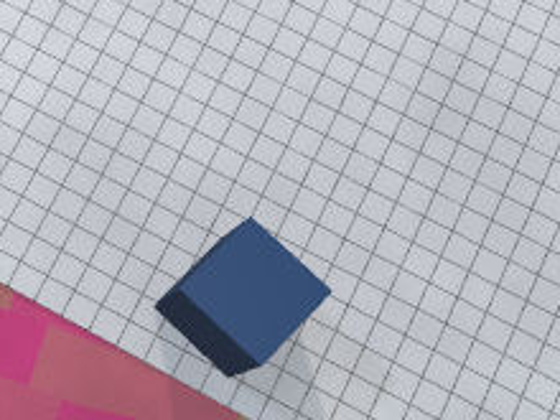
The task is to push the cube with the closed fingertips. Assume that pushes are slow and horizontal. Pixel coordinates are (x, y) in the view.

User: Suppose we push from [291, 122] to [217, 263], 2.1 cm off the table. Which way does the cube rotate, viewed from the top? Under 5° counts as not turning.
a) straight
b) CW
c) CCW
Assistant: c
